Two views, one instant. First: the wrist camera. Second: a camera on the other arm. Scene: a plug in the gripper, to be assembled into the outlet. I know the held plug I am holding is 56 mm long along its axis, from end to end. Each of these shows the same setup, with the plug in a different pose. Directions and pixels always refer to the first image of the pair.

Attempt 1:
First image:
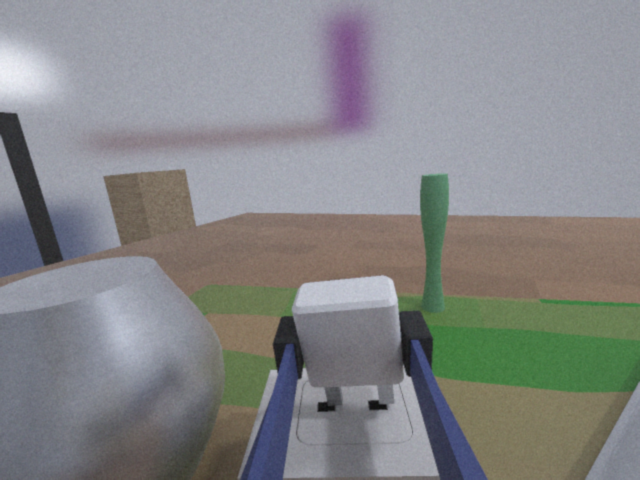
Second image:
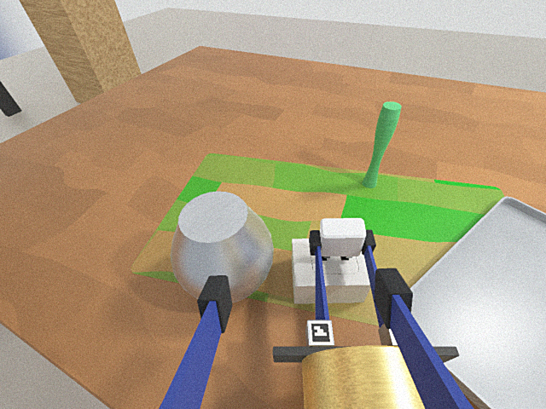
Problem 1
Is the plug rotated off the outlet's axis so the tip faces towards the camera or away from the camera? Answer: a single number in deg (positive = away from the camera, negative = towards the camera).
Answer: 6.7

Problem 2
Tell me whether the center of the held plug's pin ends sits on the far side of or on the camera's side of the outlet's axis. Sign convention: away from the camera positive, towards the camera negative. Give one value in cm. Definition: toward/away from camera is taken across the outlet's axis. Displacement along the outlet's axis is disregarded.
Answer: 0.1

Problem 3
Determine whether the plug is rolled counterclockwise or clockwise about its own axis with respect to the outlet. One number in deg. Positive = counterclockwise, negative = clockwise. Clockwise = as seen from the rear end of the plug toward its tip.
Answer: -3.9
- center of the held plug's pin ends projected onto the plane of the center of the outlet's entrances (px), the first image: (361, 404)

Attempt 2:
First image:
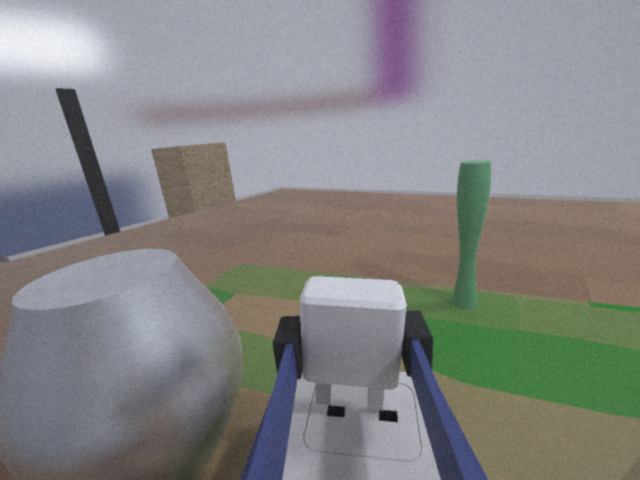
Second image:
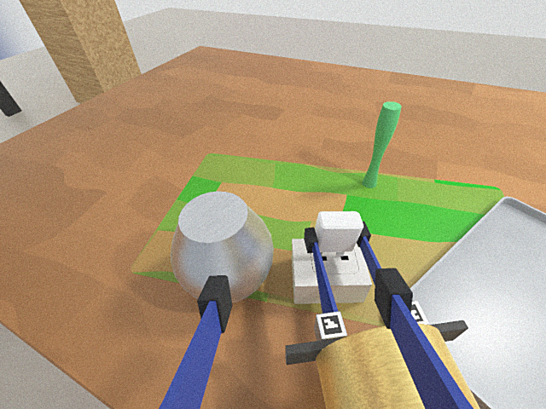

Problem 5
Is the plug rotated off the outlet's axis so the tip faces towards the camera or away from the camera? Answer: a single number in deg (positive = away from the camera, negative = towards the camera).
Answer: 0.1

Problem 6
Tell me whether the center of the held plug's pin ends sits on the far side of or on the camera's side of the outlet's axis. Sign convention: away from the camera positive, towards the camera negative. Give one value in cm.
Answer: 0.2

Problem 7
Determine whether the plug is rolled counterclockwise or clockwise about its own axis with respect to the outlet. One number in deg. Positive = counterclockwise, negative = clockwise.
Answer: 2.5
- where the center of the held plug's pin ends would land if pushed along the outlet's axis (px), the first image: (349, 409)

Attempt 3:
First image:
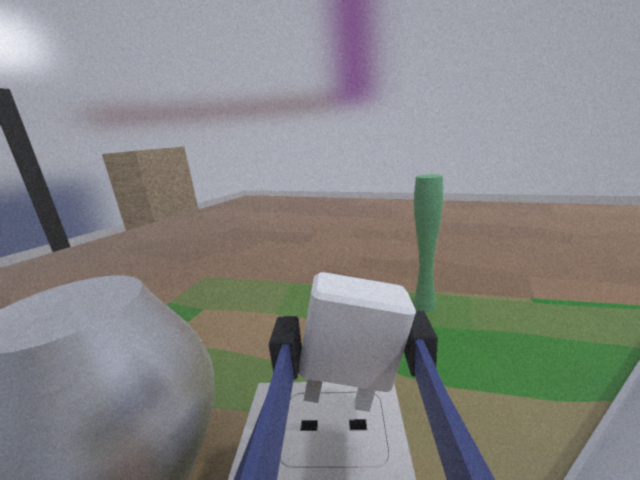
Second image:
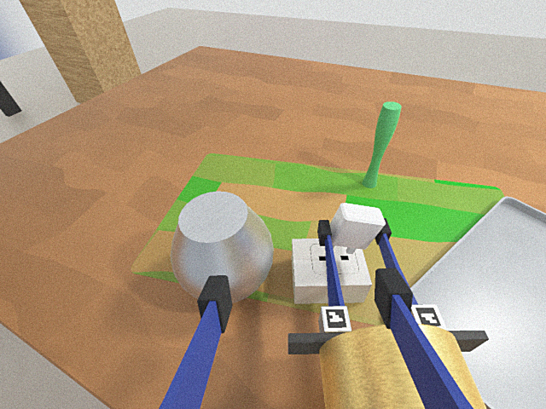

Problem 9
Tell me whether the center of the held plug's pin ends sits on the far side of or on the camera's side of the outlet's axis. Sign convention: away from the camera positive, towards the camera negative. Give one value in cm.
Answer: -0.2

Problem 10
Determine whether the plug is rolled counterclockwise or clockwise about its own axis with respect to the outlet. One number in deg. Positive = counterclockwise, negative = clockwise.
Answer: 0.0
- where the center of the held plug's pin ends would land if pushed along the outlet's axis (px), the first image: (338, 428)

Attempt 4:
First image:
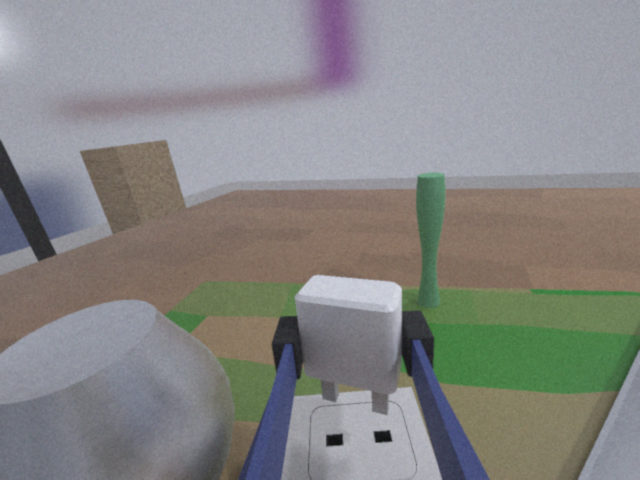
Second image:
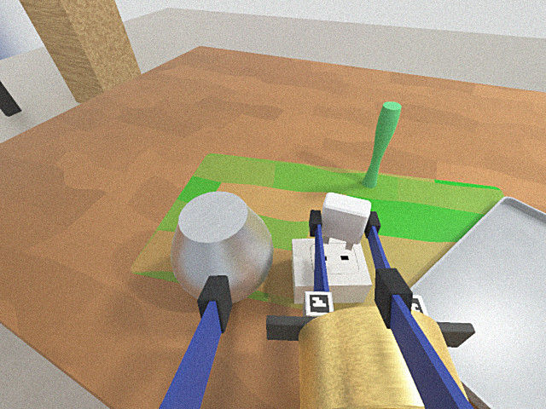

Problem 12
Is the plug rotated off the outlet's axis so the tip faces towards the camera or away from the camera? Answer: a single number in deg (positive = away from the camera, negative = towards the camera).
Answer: -2.8

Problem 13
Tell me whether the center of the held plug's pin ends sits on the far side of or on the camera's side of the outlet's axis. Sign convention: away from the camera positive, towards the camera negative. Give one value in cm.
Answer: 0.0

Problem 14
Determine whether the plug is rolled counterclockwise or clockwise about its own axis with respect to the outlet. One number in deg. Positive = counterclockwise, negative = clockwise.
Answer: -20.4
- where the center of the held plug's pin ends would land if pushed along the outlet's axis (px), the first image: (358, 438)

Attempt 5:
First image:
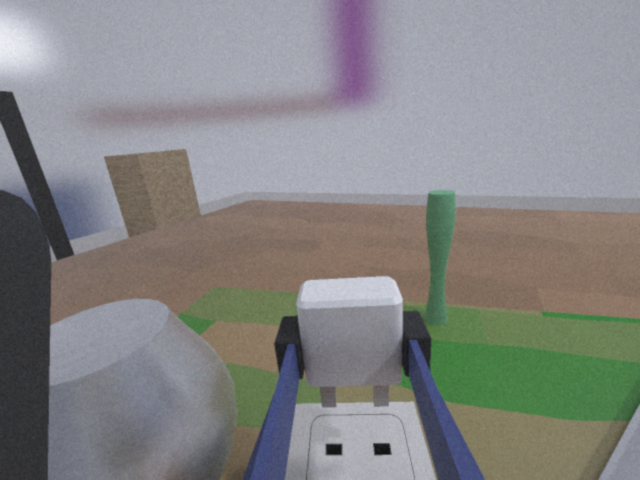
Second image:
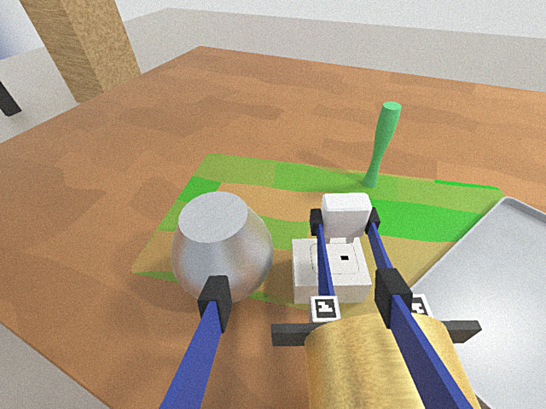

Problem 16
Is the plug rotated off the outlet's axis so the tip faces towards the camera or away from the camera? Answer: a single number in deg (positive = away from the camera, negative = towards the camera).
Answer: 0.0

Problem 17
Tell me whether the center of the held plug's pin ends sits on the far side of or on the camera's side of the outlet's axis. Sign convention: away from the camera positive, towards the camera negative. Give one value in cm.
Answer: 0.0

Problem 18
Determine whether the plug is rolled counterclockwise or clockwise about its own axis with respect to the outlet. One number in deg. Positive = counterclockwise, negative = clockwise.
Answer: 0.0
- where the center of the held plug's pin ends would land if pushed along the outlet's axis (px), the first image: (357, 449)

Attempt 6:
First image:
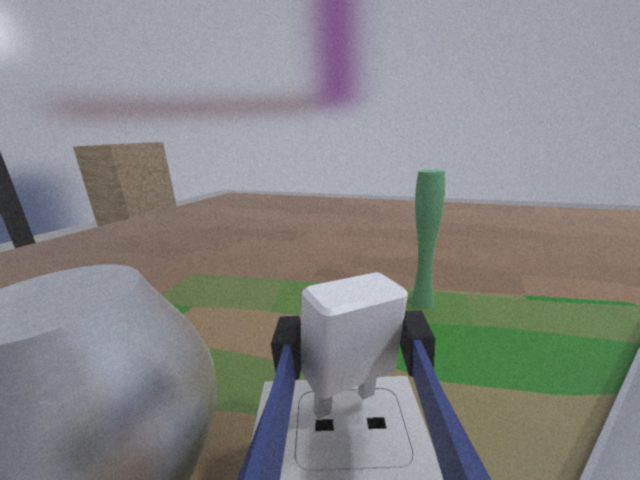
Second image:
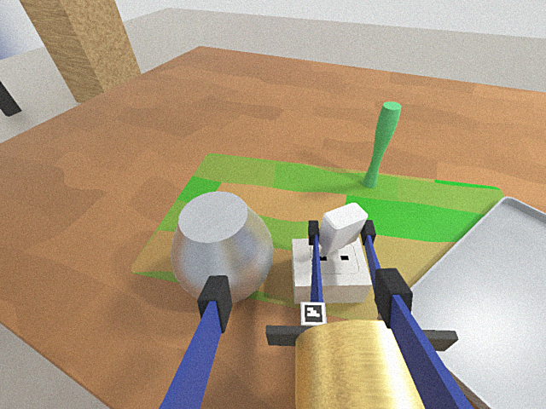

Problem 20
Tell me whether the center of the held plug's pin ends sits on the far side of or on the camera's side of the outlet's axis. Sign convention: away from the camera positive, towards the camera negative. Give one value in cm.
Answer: 0.4

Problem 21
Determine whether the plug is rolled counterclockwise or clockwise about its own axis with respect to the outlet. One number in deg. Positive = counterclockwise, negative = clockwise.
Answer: 27.3
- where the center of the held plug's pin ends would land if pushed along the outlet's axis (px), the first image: (345, 415)
